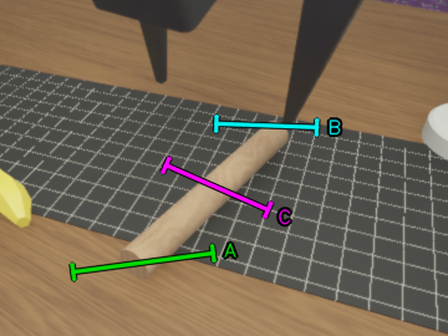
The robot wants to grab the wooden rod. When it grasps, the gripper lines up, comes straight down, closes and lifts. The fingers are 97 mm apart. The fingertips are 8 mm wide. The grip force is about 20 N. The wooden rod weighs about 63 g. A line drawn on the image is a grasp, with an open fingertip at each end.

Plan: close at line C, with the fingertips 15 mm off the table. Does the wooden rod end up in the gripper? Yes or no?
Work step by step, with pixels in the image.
Open fingertips: (166, 165) and (267, 209)
Way in: clear.
The fingers overlap it by 11 mm from their tips.
Width at the pads: 25 mm
Once gripped, the pads press on it about 10° from head-on.
Weight: about 63 g
Center of mass: (215, 189), 2 mm horizontally from the middle of where it's gripped
The pads can hold that.
Answer: Yes
